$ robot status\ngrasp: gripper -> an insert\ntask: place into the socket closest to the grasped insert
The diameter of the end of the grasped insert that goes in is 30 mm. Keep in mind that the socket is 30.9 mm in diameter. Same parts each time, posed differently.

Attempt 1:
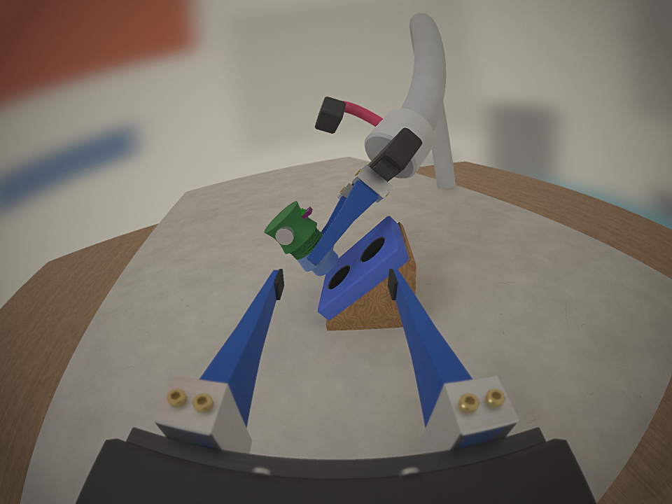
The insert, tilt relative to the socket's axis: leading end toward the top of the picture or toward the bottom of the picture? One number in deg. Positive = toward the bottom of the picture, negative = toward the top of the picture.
+3.8

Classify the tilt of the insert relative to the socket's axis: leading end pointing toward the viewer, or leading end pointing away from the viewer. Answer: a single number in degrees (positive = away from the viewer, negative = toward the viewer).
+7.6

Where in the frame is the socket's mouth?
(338, 277)

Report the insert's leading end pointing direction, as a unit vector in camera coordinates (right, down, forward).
[0.63, 0.68, 0.38]

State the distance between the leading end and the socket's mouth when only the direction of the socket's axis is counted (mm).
19

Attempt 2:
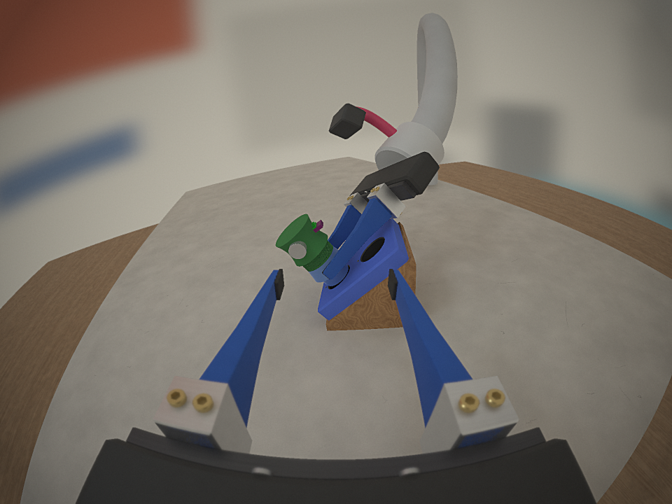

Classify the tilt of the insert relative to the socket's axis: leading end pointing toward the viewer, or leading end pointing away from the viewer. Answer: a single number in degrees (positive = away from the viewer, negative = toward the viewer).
+10.0

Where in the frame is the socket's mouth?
(338, 277)

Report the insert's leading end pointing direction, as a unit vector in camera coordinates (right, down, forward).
[0.63, 0.65, 0.42]

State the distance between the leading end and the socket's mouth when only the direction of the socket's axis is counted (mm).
3

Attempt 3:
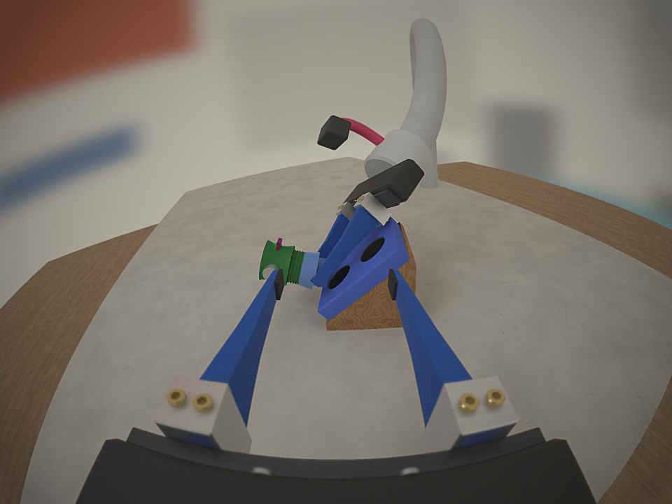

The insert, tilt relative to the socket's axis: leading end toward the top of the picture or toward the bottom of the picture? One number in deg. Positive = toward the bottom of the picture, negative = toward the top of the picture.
-29.1

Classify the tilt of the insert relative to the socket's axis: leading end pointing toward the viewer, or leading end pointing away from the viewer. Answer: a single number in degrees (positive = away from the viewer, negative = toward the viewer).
-11.0

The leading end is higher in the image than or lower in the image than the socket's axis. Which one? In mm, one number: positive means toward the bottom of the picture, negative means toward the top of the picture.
+5

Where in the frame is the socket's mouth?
(338, 277)

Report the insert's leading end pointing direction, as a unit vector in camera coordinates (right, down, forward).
[0.97, 0.21, 0.10]

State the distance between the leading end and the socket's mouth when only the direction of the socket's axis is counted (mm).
10
